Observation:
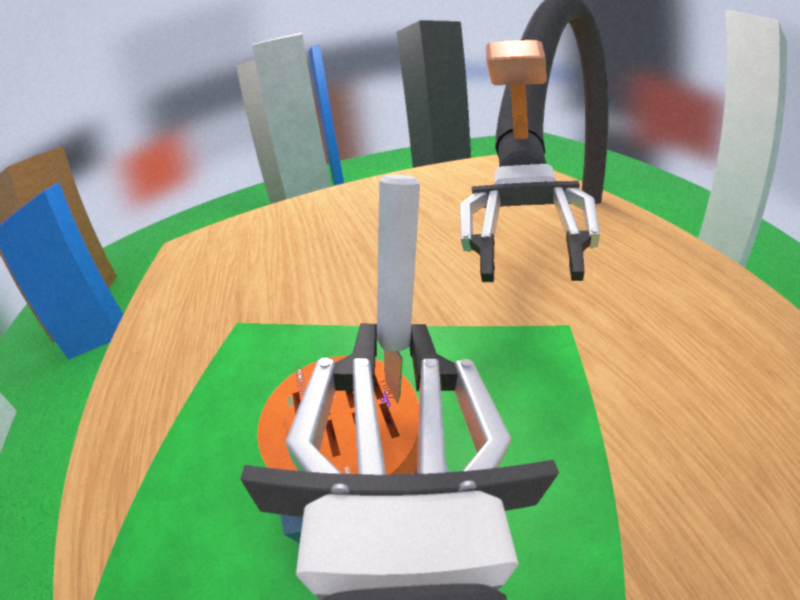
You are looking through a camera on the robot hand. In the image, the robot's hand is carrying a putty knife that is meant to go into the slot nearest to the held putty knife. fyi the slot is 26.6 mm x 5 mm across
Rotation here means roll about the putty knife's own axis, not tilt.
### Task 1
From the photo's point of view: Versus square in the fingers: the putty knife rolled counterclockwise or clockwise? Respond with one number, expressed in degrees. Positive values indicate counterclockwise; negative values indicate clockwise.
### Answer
18.8

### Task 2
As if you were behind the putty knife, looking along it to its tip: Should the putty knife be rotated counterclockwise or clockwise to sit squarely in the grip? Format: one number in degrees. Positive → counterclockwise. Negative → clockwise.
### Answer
-18.8

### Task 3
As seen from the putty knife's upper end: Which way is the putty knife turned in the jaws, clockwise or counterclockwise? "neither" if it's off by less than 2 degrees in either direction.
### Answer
Counterclockwise

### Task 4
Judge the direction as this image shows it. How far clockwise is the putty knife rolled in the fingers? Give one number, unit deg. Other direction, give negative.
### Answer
-18.8
